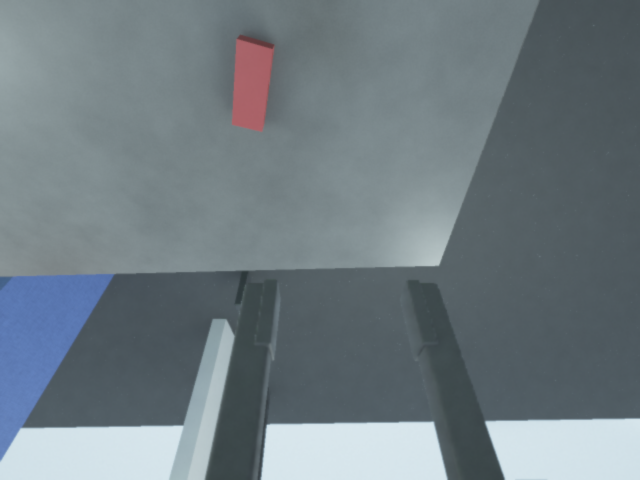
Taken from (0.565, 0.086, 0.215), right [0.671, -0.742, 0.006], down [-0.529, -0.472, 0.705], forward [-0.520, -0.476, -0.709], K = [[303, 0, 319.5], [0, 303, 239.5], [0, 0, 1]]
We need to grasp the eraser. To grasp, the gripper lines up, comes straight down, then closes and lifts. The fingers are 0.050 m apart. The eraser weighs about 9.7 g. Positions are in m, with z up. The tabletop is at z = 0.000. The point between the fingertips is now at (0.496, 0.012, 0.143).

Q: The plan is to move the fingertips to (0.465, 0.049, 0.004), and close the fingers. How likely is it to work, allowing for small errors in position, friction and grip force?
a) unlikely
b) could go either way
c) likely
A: b
